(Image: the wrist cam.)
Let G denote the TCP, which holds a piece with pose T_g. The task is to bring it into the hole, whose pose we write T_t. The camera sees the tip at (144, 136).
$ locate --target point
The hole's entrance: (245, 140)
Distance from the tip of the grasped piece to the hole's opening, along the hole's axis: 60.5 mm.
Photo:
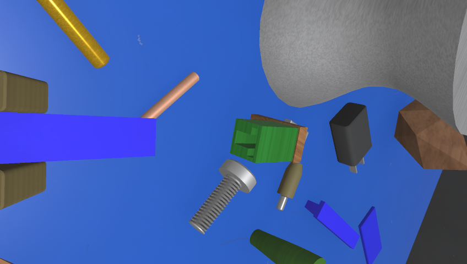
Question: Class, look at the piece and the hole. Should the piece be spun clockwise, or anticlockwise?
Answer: clockwise
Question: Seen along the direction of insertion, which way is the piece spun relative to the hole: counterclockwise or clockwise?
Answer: It's spun counterclockwise.
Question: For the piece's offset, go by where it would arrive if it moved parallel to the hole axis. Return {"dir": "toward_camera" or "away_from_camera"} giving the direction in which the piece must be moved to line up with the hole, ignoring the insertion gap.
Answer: {"dir": "away_from_camera"}
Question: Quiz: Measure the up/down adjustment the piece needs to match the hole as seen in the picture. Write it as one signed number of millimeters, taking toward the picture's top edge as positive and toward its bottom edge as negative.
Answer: -1.1 mm
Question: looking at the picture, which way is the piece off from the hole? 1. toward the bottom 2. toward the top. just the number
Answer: 2
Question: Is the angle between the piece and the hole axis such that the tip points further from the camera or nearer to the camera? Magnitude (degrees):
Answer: further, 4 deg
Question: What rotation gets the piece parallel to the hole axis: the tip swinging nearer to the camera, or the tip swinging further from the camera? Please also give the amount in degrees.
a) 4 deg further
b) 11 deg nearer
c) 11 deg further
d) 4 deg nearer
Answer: d
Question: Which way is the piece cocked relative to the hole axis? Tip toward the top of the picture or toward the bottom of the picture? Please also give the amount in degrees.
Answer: up, 1 deg
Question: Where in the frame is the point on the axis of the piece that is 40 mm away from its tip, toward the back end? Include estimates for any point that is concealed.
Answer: (36, 136)
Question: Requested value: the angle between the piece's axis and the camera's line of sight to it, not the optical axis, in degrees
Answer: 56 deg
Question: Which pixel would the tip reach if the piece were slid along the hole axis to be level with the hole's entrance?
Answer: (249, 138)
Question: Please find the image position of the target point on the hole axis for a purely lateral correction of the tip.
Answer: (141, 138)
